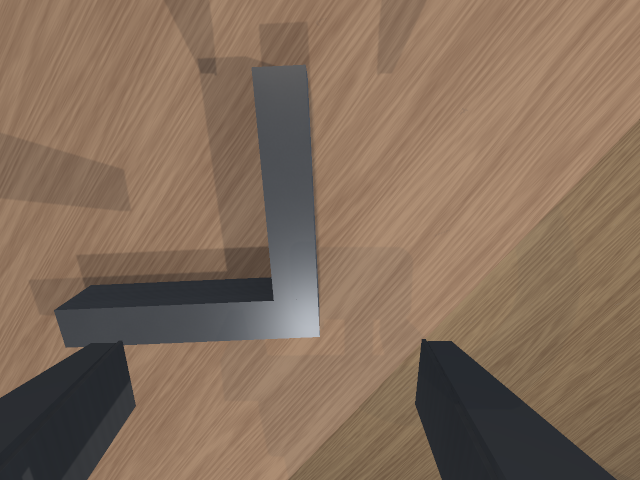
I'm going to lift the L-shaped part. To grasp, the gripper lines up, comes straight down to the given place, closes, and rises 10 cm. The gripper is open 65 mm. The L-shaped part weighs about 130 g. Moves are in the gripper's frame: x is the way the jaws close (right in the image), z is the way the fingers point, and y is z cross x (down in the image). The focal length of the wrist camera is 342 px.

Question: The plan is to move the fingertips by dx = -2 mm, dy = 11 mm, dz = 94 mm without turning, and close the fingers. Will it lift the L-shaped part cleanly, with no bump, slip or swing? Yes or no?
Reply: Yes

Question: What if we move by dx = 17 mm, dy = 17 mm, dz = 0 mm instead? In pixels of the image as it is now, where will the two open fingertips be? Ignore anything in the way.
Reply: (214, 432) and (484, 430)

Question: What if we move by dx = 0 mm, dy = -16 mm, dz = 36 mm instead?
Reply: (182, 252) and (389, 252)

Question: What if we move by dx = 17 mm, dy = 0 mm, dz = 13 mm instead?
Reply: (220, 340) and (468, 339)

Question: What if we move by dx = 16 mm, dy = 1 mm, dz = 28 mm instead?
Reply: (230, 312) and (443, 311)

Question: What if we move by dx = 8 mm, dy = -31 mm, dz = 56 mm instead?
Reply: (221, 192) and (405, 192)

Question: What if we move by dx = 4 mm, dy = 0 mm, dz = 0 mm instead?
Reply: (149, 373) and (437, 372)

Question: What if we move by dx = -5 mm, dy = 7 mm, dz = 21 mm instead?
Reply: (153, 344) and (378, 343)

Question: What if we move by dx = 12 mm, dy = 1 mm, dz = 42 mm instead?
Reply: (228, 293) and (417, 292)
